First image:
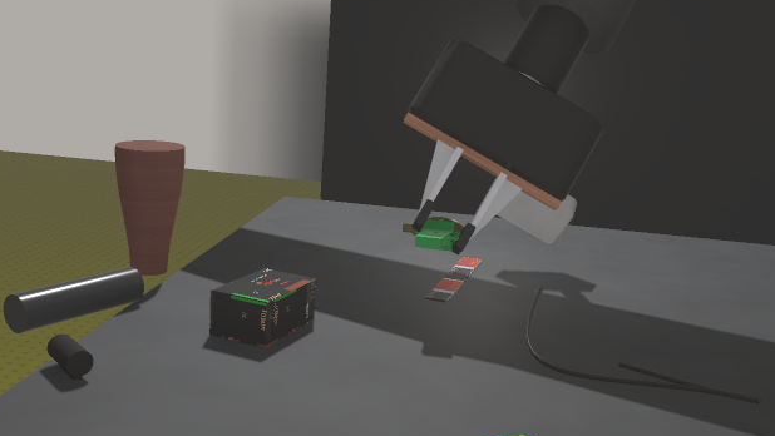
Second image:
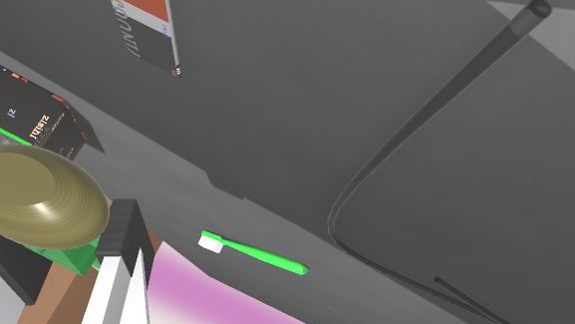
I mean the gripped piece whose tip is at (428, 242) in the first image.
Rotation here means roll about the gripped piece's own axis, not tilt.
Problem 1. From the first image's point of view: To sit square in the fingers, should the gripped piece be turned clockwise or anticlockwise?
Clockwise

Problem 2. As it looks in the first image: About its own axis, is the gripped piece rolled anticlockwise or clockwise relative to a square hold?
Anticlockwise

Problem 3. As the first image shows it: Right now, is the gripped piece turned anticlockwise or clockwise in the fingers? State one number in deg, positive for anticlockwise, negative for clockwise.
25
